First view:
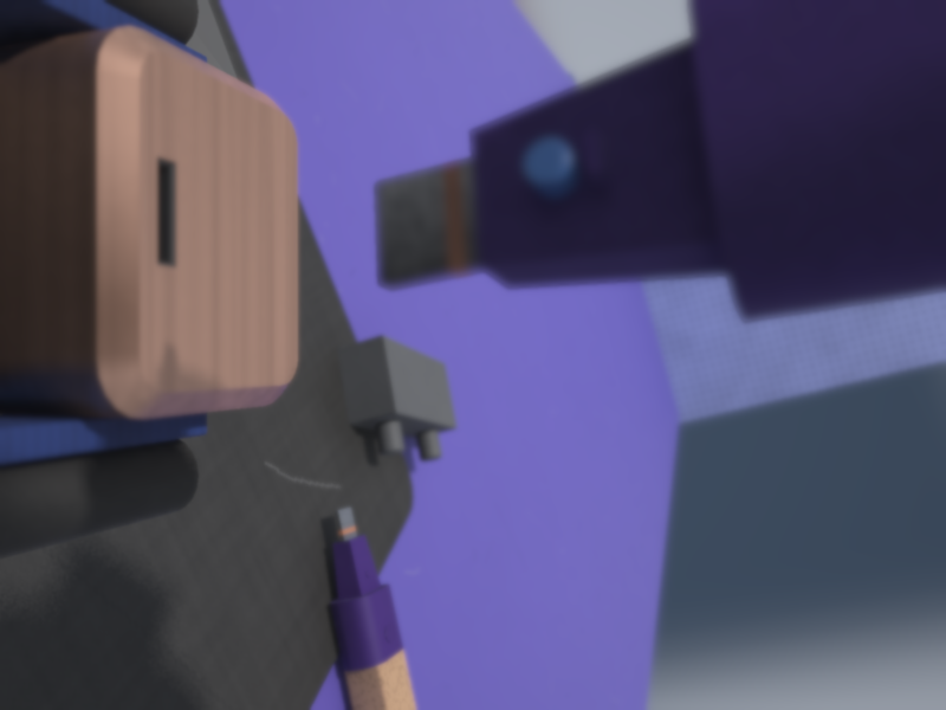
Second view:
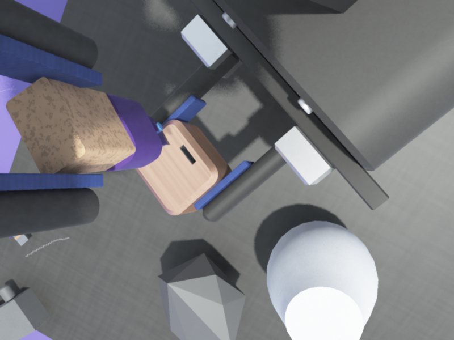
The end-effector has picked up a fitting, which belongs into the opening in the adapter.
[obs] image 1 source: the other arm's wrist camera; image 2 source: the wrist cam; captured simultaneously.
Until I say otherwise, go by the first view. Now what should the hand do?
Swing the fitting's tail end 8.9 deg toward the bottom of the picture, pivoting on its tip. Twist it 11.2 deg anticlockwise, as seen from its tail end. Move the fitting 2 mm toward the top of the picture and 4 mm away from the viewer. Then guide it straight in.
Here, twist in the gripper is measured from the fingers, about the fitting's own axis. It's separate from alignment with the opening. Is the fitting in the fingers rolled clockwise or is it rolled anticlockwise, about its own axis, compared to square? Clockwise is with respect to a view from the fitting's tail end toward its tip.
Anticlockwise
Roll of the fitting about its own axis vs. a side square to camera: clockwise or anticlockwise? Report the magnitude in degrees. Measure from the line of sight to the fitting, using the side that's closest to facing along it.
24.5 deg clockwise
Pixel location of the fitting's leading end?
(380, 236)
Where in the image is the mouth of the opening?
(166, 212)
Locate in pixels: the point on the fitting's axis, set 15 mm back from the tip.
(634, 178)
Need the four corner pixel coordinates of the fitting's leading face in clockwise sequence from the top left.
(373, 181), (382, 188), (386, 291), (377, 287)
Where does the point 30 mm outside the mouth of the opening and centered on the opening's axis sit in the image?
(597, 183)
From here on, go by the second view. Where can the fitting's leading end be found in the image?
(163, 135)
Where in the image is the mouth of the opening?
(187, 154)
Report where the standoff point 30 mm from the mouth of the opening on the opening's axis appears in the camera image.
(137, 148)
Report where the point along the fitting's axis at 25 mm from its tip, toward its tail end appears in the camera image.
(123, 133)
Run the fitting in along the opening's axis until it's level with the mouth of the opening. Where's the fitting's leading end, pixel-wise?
(189, 141)
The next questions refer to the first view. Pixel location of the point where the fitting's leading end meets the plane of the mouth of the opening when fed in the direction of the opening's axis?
(131, 249)
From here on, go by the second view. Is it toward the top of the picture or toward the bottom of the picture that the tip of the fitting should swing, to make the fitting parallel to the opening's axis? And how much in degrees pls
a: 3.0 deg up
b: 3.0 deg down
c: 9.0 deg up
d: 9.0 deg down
b
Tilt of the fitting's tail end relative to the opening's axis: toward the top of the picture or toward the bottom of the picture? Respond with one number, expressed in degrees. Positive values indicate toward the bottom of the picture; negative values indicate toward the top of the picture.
3.0
